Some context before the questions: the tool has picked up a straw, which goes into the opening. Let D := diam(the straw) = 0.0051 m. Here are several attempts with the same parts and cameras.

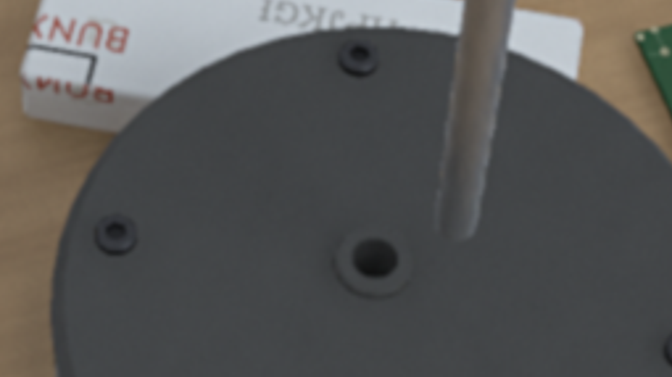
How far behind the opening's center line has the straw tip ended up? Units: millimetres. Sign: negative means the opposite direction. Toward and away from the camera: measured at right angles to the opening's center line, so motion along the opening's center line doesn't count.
-2.3
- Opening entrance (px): (374, 258)
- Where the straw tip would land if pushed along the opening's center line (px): (436, 288)

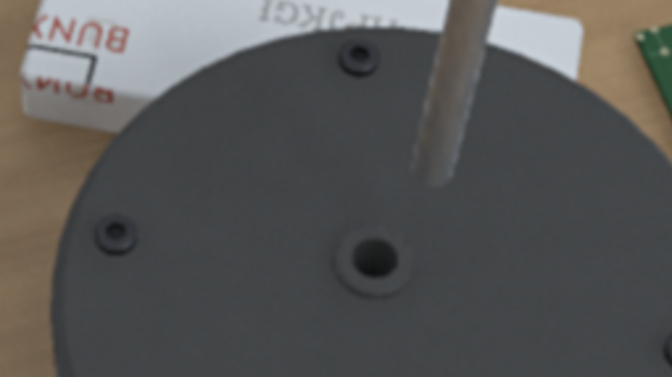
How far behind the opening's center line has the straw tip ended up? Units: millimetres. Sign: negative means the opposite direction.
1.9
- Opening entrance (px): (374, 258)
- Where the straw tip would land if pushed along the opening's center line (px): (410, 253)

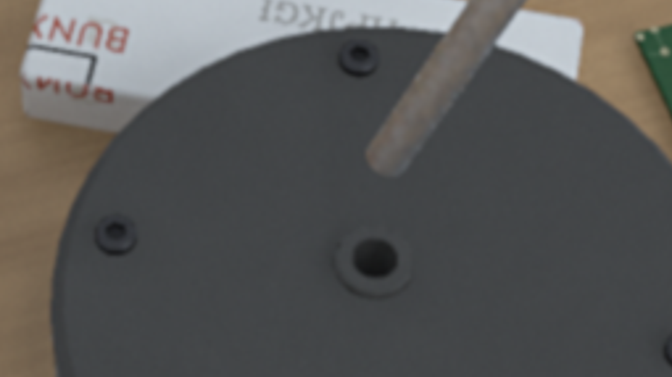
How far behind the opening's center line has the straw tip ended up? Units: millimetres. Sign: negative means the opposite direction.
0.2
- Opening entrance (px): (374, 258)
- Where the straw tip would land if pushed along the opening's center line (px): (365, 255)

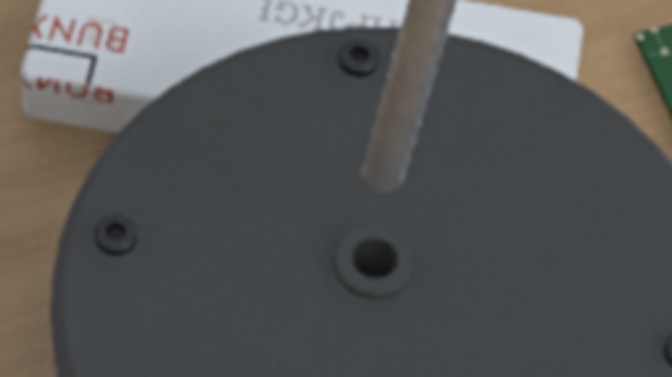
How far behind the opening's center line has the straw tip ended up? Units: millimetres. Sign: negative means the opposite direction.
-0.6
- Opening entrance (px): (374, 258)
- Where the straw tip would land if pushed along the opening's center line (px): (364, 260)

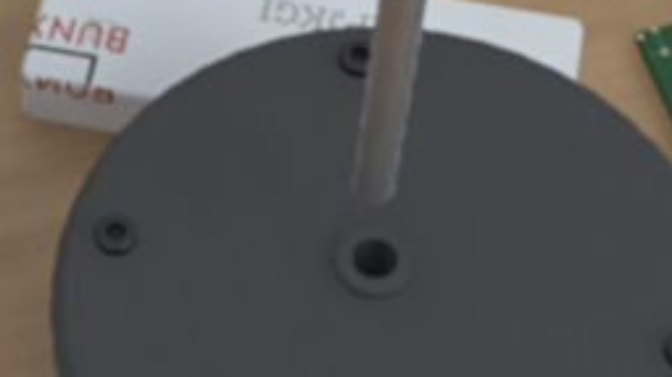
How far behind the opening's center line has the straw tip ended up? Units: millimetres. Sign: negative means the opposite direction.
-0.9
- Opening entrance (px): (374, 258)
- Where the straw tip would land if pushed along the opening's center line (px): (357, 260)

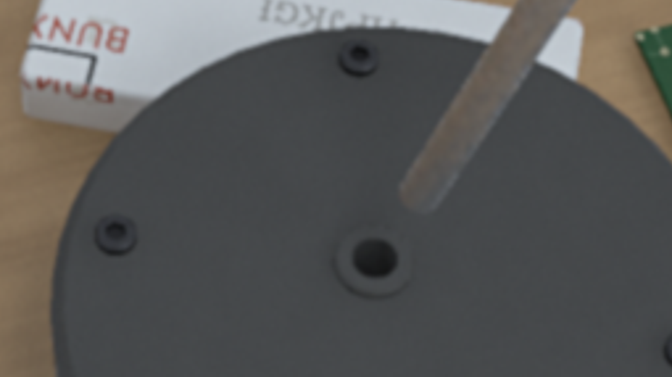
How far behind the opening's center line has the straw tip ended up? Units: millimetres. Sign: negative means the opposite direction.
-1.9
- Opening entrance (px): (374, 258)
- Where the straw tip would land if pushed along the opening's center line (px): (398, 276)

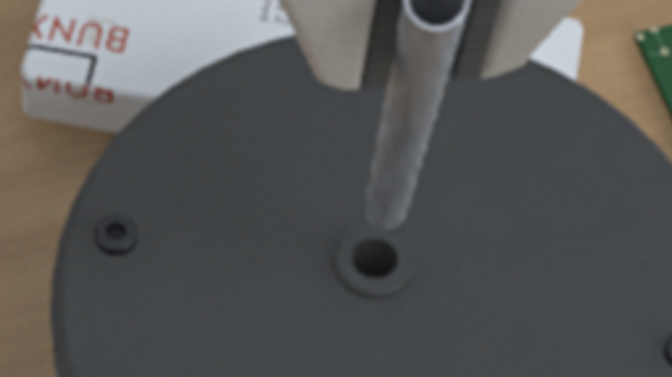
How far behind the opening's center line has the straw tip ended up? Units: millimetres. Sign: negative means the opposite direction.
-3.4
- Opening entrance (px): (374, 258)
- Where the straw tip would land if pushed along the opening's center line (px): (369, 279)
